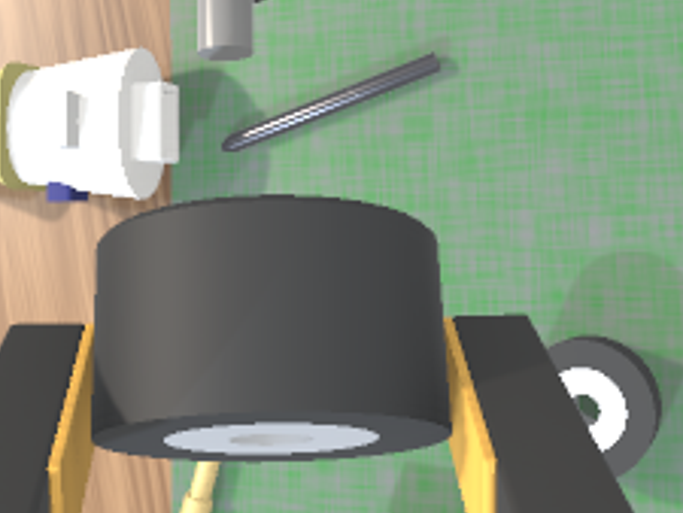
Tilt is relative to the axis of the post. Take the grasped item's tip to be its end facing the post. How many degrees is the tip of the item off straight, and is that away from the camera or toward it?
6.6°, away from the camera

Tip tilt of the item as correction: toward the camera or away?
As correction, the tip should be tilted 6.6° toward the camera.

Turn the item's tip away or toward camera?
toward

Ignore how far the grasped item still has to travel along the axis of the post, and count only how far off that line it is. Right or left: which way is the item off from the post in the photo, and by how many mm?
Right, 3.8 mm

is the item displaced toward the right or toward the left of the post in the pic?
toward the right
